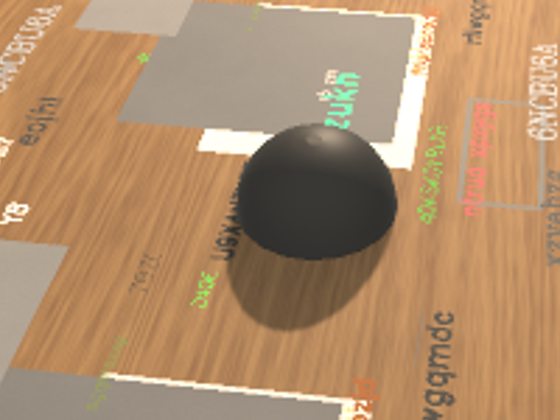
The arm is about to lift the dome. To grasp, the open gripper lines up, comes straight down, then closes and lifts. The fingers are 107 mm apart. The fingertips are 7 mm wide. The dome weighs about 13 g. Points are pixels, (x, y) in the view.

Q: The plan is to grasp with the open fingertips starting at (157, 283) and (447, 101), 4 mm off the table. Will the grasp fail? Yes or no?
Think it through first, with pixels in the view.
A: Way in: clear.
The fingers overlap it by 17 mm from their tips.
Width at the pads: 41 mm
Once gripped, the pads press on it about 15° from head-on.
Weight: about 13 g
Center of mass: (315, 181), 3 mm horizontally from the middle of where it's gripped
The pads can hold that.
Answer: No
